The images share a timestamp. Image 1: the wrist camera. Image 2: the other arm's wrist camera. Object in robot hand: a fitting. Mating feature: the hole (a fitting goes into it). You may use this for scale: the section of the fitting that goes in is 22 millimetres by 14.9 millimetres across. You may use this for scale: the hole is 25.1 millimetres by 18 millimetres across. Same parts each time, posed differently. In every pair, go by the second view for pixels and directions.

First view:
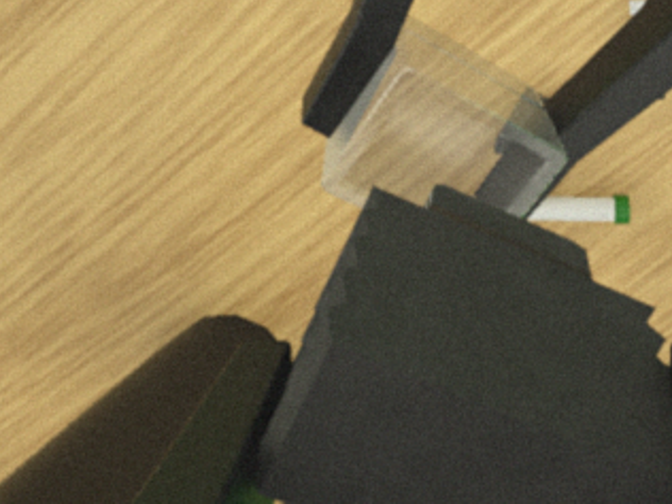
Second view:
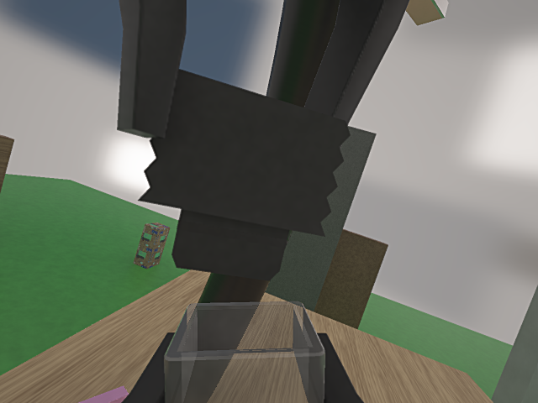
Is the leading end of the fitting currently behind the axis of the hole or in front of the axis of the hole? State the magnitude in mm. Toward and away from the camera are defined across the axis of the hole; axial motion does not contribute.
1 mm behind
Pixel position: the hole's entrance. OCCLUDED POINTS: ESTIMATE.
(245, 323)
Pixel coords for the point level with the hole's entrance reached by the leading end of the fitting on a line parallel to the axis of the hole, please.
(222, 322)

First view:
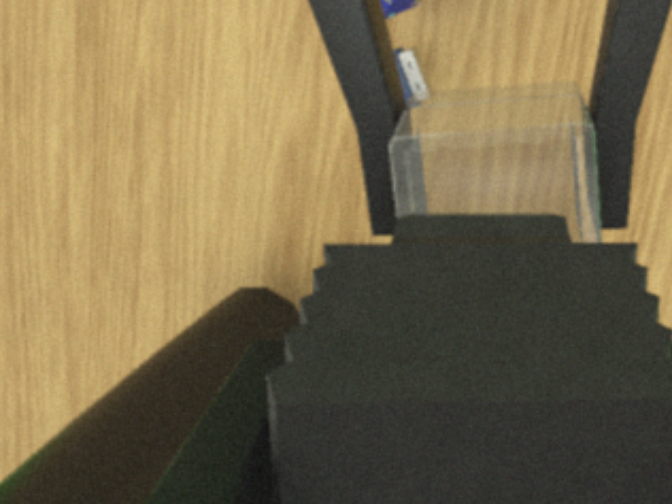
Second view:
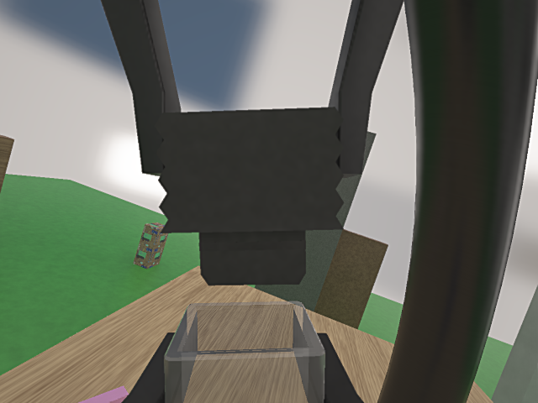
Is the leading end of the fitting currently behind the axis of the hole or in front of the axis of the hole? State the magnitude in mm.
3 mm behind
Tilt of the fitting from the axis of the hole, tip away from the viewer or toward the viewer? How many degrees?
0.8° toward
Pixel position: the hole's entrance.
(245, 323)
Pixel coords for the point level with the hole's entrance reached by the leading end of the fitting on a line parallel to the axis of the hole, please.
(255, 318)

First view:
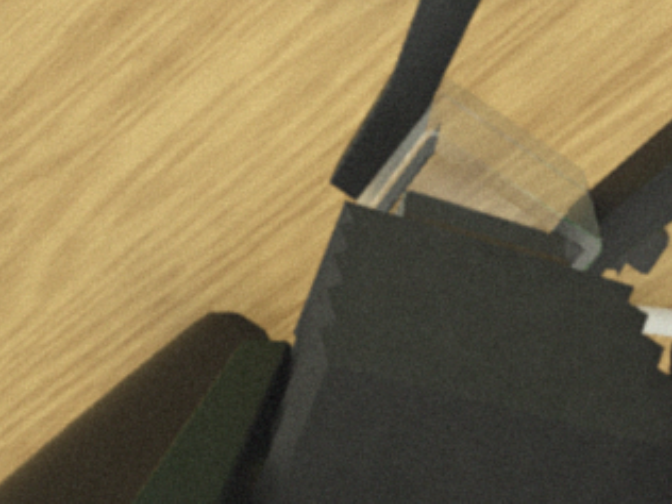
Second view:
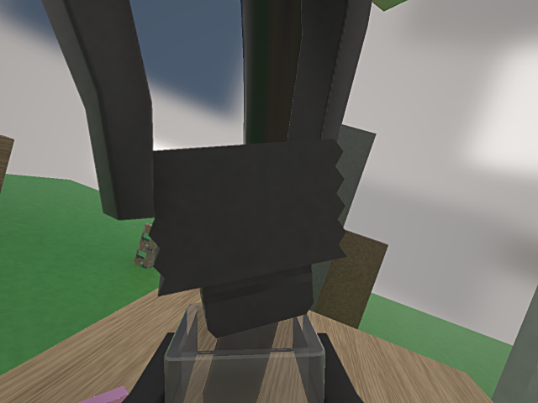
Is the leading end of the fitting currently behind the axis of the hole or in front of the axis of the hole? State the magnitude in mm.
1 mm in front
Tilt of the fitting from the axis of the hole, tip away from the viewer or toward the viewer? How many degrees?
4.3° away
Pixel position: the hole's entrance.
(245, 323)
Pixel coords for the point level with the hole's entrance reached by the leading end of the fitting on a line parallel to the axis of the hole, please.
(254, 326)
